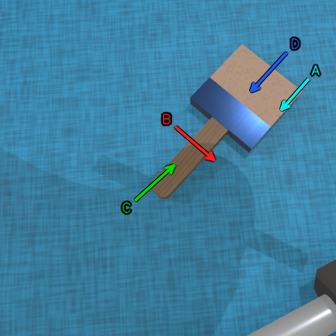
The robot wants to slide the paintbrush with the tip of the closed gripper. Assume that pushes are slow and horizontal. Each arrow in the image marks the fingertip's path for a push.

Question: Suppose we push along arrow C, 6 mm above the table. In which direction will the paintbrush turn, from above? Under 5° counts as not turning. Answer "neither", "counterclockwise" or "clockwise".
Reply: neither
